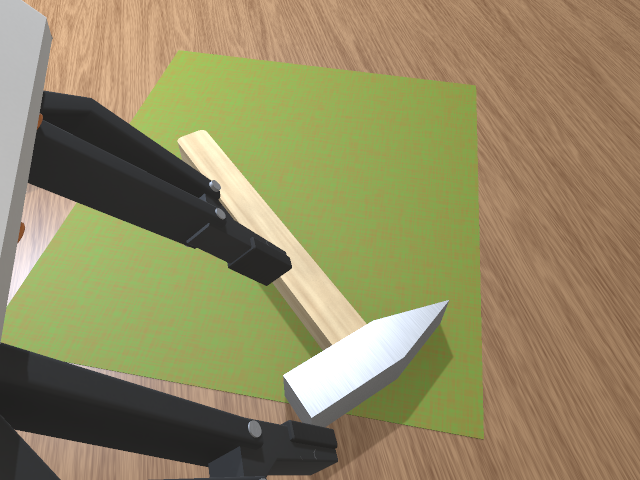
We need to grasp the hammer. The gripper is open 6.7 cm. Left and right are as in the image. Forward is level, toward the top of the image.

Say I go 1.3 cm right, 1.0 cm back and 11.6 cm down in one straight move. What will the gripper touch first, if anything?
The hammer
